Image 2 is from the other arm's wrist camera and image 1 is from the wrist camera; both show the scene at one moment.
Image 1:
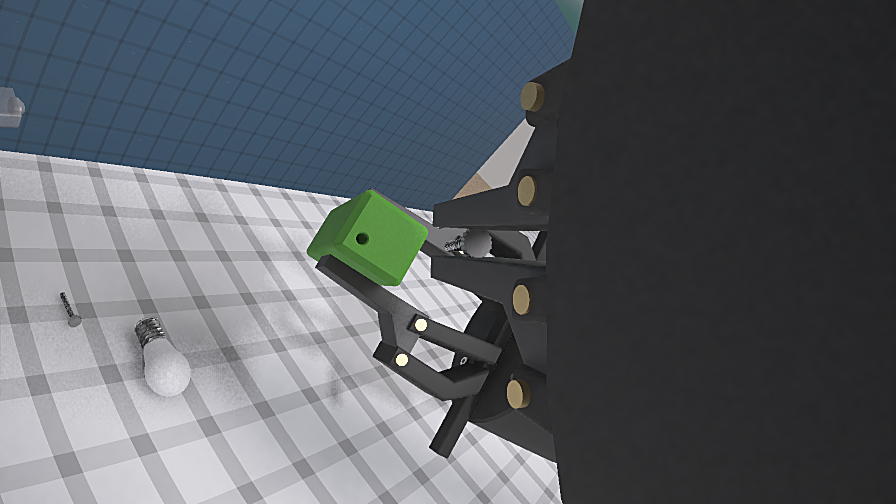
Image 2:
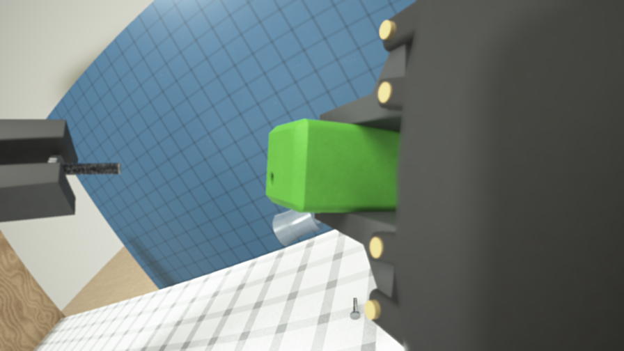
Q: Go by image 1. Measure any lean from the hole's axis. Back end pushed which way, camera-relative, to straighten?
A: Away from the camera.
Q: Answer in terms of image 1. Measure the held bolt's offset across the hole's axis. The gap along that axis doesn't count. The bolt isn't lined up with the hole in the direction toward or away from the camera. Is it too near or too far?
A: Too far
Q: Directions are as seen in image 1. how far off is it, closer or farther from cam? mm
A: farther, 10.2 mm
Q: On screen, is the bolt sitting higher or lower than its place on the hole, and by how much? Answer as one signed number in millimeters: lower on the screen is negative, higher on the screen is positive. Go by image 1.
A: -6.8 mm
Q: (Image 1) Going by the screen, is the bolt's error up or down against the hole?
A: The error is down on the screen.
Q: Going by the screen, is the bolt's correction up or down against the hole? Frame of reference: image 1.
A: The correction is up on the screen.
